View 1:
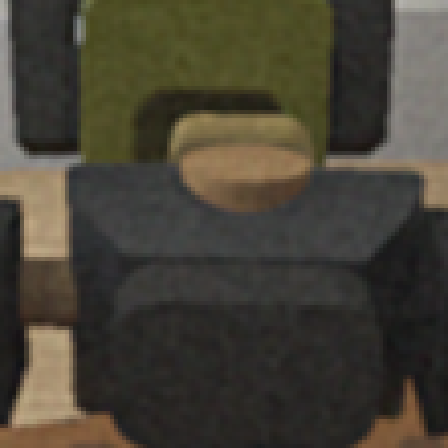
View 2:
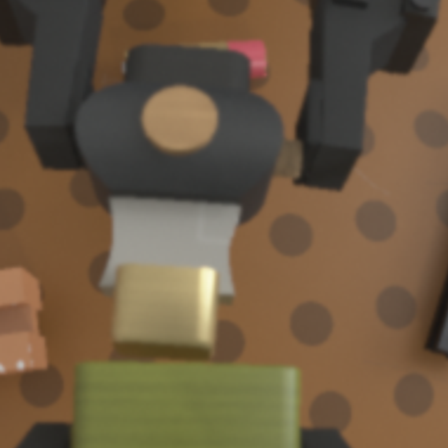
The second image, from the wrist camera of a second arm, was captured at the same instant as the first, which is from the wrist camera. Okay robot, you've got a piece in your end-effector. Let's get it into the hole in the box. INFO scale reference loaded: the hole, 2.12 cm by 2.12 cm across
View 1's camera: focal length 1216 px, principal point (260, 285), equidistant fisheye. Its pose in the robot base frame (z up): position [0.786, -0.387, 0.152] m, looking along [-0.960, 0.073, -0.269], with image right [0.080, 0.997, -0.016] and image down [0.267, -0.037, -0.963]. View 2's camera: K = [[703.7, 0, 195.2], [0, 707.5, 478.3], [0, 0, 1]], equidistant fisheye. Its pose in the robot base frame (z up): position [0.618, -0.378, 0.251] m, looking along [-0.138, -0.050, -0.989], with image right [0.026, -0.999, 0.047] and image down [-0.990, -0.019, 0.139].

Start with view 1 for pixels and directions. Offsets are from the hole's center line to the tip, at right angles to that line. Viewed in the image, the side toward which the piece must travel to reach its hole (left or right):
Left
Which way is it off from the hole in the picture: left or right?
Right
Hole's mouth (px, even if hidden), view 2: (182, 382)
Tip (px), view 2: (162, 351)
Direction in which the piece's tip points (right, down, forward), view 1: [-0.02, -0.38, 0.92]
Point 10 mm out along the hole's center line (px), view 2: (183, 328)
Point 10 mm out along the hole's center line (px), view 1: (214, 189)
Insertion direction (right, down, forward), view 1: [-0.08, -0.38, 0.92]
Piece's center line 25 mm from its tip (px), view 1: (241, 243)
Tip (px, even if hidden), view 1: (239, 179)
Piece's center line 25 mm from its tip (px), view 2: (173, 222)
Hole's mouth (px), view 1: (210, 167)
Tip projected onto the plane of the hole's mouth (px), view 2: (161, 382)
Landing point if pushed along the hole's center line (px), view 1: (237, 167)
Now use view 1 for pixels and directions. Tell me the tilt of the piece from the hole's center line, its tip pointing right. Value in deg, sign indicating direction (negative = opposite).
3
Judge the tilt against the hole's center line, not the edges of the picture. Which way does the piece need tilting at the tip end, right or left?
Left
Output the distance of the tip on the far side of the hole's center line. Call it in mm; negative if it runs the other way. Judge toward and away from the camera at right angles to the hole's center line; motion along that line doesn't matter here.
0.7
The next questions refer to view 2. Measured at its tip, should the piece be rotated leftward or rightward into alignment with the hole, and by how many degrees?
Rightward, 3°
